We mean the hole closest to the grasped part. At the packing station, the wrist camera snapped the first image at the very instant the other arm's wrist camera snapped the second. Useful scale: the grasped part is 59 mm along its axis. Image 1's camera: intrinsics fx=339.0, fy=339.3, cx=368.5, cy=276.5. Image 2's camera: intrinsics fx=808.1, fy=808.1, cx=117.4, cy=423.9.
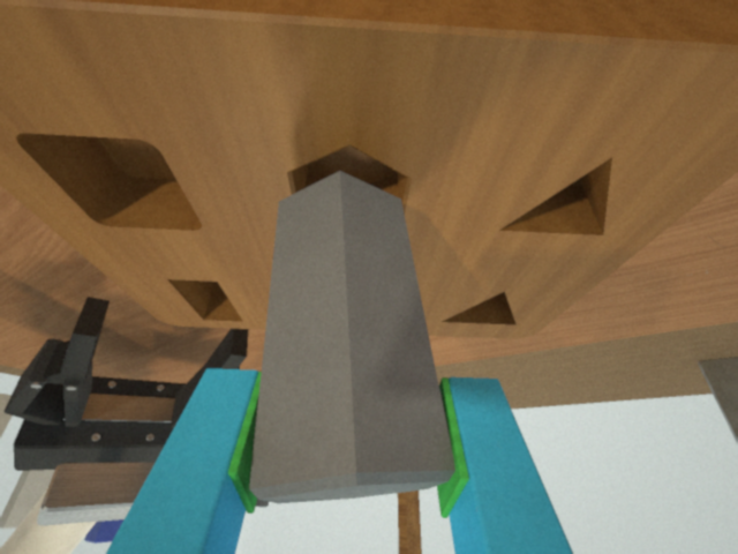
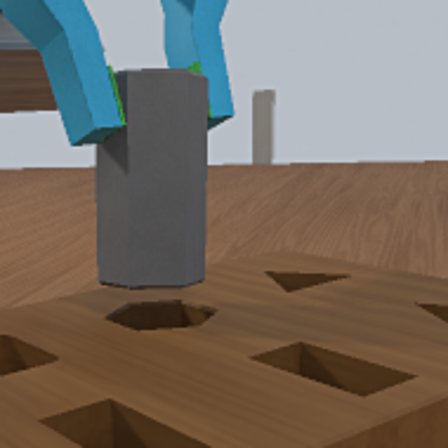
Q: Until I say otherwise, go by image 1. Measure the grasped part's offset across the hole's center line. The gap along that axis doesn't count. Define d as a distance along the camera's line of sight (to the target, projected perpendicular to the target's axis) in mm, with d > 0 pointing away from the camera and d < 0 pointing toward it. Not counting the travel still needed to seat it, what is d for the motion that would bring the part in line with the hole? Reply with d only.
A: 2

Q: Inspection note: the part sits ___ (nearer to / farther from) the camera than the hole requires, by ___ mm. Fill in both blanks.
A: Nearer to, 2 mm

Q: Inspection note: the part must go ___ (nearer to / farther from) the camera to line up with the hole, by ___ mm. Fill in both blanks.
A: Farther from, 2 mm

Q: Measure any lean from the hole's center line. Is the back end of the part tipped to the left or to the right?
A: right

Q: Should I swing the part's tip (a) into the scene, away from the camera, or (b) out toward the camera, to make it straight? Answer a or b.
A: b

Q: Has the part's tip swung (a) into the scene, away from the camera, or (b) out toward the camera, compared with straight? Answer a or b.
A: a

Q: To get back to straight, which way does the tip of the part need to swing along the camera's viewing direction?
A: Toward the camera

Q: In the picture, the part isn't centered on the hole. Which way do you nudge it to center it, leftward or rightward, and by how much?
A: Rightward, 2 mm
